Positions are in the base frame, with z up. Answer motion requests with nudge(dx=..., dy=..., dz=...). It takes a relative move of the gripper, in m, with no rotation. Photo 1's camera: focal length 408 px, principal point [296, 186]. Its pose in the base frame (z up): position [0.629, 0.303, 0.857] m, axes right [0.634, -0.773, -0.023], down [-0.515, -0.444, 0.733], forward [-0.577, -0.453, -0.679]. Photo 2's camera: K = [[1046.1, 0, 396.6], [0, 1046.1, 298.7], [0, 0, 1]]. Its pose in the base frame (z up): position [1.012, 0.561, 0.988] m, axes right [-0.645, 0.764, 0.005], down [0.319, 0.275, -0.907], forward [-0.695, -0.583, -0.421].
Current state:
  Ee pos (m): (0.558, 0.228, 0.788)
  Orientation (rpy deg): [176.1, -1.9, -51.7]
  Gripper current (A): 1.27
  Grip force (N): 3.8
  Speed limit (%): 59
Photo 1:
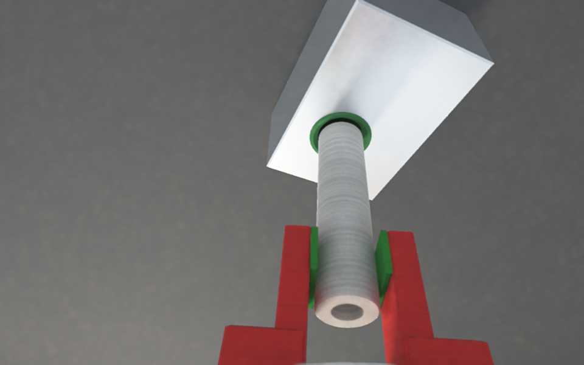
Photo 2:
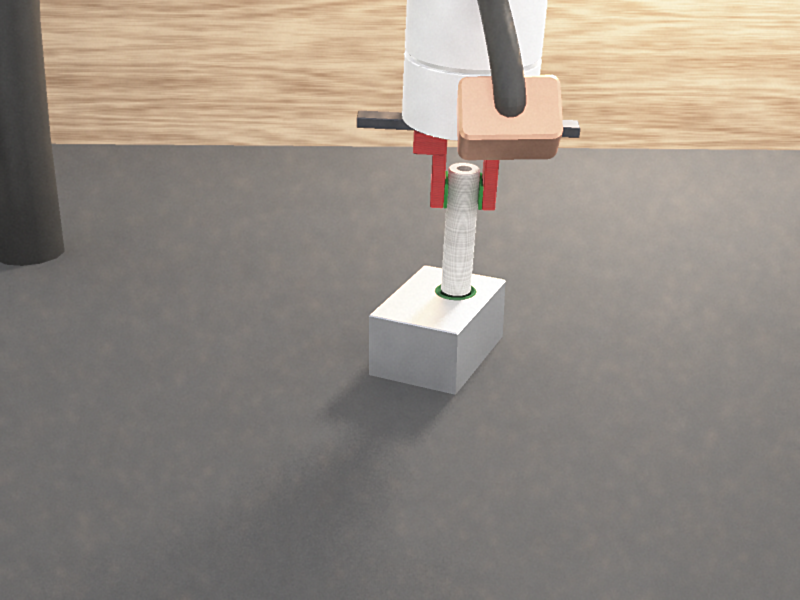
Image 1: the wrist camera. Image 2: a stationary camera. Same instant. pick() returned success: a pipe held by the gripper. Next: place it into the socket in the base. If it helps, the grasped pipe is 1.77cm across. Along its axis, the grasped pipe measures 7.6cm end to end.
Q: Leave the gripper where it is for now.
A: nudge(dx=0.000, dy=0.000, dz=0.000)
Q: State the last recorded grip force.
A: 3.8 N
